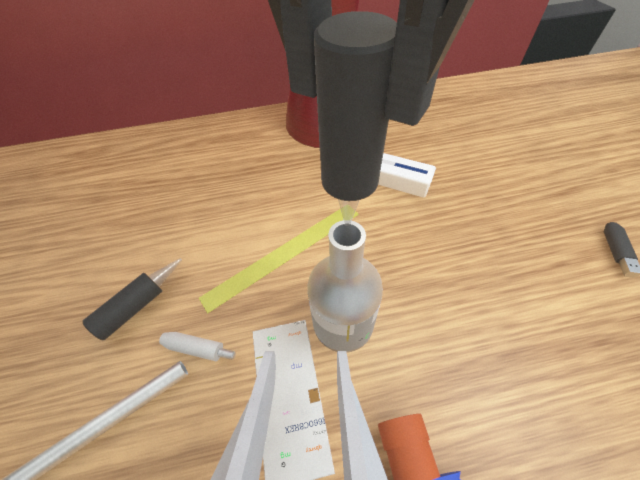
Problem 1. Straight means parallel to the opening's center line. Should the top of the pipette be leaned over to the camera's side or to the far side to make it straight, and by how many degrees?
To the far side, 2 degrees.
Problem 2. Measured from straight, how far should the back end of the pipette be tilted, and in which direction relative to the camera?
2°, away from the camera
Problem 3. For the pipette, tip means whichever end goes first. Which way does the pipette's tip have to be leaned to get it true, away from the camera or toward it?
Toward
